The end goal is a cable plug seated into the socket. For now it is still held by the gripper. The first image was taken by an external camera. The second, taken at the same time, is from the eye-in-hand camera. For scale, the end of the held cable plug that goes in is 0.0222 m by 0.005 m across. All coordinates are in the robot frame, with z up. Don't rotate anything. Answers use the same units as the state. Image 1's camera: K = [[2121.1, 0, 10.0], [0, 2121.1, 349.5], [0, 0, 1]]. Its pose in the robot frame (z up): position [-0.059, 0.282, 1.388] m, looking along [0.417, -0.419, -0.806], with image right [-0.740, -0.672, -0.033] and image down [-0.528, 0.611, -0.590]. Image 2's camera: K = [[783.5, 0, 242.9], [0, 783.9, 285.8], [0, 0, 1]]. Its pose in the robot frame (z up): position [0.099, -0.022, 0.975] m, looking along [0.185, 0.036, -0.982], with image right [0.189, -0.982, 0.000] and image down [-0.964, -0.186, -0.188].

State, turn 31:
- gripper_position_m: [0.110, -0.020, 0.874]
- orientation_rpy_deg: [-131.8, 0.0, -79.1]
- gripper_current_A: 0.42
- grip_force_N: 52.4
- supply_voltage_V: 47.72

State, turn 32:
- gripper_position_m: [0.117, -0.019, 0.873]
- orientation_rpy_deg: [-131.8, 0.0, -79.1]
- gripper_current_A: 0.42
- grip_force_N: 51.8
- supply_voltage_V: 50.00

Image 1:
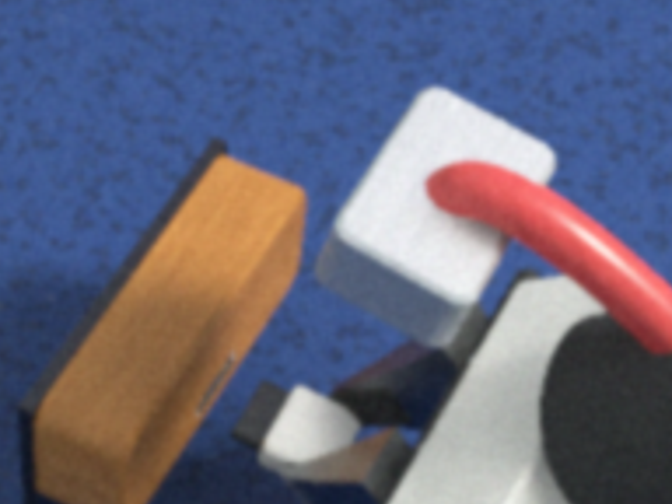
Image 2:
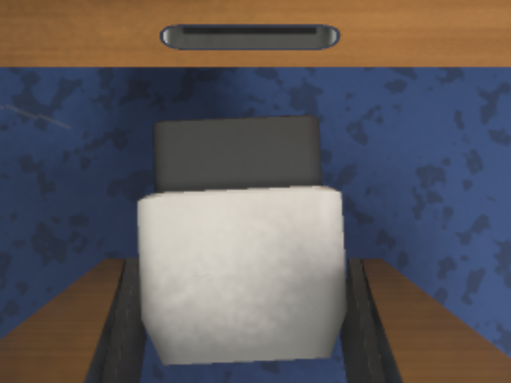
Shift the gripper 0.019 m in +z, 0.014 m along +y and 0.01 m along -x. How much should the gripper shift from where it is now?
[-0.010, 0.014, 0.019]
